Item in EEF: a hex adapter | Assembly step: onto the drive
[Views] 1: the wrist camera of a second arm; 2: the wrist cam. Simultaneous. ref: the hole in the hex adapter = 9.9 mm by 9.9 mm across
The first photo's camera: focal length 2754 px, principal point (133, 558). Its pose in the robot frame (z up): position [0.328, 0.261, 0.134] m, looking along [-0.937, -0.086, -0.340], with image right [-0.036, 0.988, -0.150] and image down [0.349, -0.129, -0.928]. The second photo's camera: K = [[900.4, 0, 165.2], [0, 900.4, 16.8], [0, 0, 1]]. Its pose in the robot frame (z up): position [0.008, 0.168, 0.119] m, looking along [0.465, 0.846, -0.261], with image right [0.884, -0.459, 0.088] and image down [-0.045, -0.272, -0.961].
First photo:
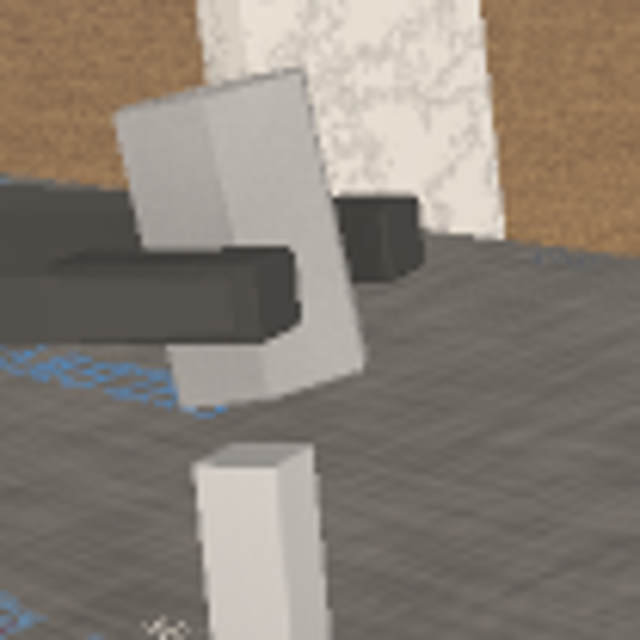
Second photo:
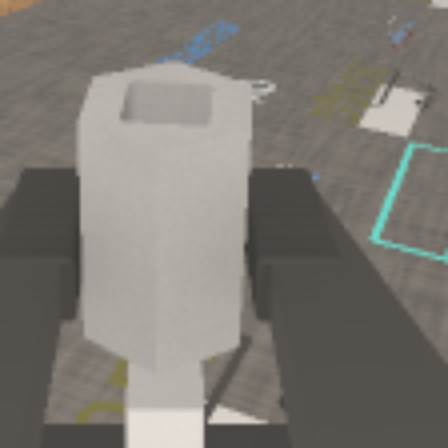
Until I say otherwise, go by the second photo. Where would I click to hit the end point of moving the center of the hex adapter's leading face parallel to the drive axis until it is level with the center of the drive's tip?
(164, 366)
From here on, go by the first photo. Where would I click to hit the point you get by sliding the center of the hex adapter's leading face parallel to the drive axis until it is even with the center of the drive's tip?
(282, 455)
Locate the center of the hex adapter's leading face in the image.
(275, 380)
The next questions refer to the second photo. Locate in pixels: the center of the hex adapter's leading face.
(164, 312)
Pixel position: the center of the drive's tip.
(165, 383)
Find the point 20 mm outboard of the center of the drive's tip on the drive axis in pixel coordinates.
(165, 238)
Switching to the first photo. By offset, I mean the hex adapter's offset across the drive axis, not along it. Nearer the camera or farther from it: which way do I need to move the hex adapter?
Farther from it.
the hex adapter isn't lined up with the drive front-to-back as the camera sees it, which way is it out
forward, toward the camera
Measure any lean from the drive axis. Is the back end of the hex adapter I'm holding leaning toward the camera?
No.
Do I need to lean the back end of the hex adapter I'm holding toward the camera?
Yes.
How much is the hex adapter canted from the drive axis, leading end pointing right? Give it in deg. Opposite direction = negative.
7.2
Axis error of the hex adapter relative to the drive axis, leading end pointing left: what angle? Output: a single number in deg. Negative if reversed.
-7.2
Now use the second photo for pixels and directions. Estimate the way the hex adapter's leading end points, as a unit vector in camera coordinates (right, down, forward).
[-0.01, 0.92, 0.39]
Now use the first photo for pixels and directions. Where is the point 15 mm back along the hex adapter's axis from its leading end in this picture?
(242, 236)
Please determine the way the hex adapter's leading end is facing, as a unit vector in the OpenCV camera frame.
[0.23, 0.95, 0.21]
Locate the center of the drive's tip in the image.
(253, 454)
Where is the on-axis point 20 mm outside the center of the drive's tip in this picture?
(234, 263)
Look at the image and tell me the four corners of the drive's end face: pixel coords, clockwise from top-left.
(191, 465), (234, 442), (315, 444), (273, 468)
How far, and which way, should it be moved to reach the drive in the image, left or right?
2.9 mm left
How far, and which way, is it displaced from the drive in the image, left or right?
2.9 mm right
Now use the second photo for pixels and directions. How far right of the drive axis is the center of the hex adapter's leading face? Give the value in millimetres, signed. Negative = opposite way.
-0.1
